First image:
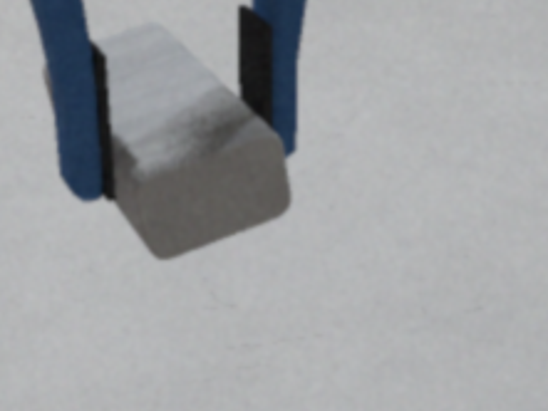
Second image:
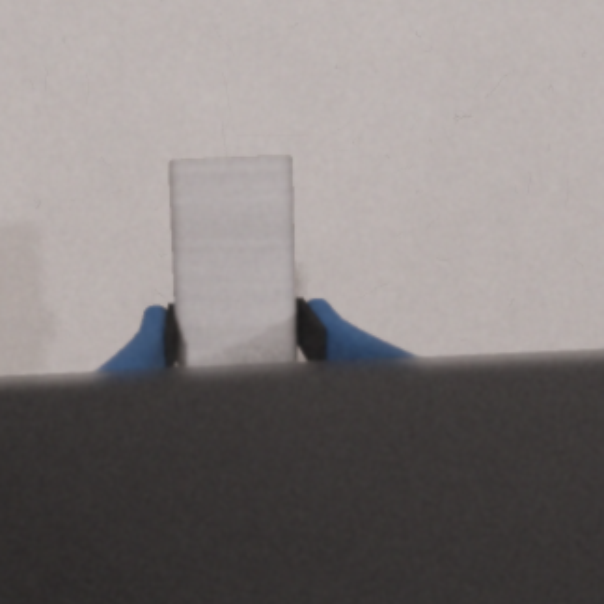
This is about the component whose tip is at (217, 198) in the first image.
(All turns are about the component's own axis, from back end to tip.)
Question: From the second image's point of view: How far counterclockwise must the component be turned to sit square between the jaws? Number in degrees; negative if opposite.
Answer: 10

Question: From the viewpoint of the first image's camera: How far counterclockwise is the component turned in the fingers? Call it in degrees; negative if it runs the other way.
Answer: 10
